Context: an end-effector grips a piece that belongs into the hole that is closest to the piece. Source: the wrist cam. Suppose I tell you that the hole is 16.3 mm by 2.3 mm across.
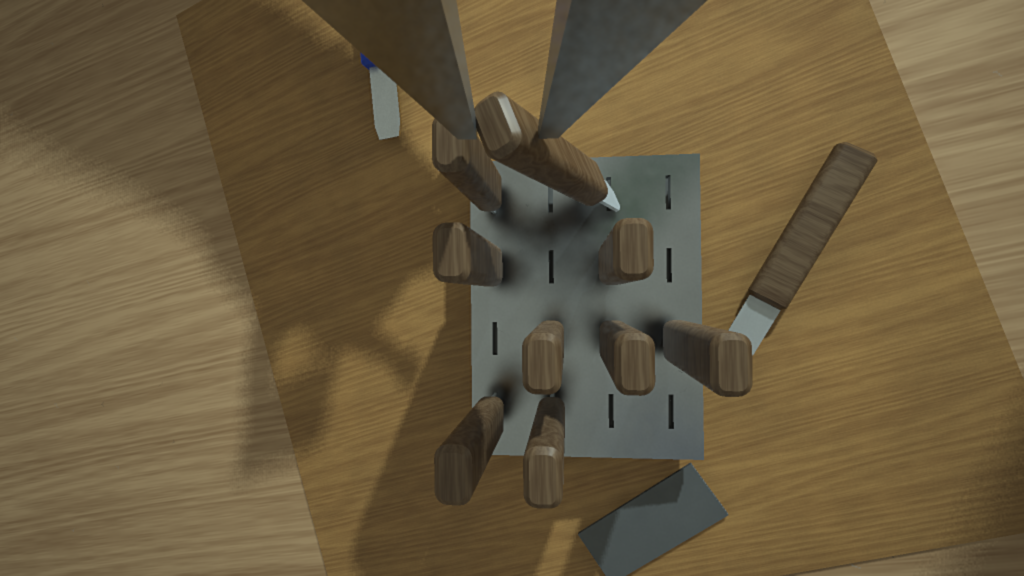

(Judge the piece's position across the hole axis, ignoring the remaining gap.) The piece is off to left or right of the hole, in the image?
Right
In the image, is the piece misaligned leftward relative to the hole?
No
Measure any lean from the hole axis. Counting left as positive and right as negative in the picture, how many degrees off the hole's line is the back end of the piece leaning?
22°
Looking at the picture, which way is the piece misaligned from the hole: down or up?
Down
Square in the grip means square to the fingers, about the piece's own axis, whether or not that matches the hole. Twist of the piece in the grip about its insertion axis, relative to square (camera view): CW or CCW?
CCW
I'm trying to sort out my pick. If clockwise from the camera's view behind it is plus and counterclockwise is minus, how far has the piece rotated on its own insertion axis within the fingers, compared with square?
-22°
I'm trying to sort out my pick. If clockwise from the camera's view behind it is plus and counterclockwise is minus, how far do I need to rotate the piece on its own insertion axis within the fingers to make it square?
22°
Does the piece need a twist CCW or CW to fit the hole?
It needs a 23° twist CW.
